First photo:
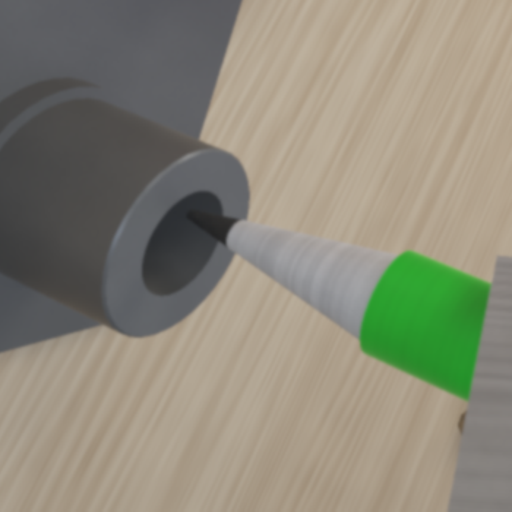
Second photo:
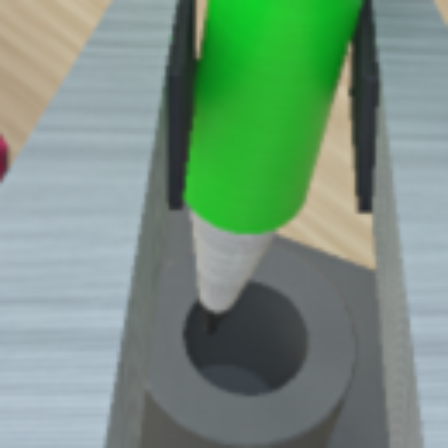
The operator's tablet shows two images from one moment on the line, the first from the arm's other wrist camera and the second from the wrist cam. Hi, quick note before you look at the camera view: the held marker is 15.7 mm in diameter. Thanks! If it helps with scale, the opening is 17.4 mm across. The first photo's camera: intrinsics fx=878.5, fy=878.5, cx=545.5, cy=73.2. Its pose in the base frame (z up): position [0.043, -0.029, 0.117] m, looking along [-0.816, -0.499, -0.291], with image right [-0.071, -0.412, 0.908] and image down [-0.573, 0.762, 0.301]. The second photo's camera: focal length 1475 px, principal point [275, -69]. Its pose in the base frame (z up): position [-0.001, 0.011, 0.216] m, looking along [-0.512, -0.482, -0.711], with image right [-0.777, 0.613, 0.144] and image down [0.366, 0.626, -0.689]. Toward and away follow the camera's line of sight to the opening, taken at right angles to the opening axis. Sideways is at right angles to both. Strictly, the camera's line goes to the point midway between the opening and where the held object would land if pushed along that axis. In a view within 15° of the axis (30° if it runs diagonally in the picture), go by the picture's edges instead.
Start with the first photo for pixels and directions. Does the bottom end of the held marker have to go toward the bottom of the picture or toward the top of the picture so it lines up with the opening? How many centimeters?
0.43 cm down
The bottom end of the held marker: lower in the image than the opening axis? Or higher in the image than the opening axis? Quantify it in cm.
0.43 cm higher
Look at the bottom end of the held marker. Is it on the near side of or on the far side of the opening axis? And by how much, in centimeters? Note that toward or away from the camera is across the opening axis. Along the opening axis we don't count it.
0.28 cm to the near side
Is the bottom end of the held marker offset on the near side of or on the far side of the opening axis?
Near side
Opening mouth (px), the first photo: [184, 243]
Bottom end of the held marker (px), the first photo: [190, 214]
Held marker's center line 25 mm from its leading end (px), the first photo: [324, 272]
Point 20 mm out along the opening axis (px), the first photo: [289, 290]
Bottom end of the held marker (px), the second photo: [209, 329]
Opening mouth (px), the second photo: [246, 336]
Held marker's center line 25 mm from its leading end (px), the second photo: [232, 230]
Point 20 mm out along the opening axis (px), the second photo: [266, 259]
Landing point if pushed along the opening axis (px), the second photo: [209, 330]
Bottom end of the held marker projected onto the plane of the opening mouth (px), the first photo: [189, 213]
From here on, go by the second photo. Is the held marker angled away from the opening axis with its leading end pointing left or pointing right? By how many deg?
0°
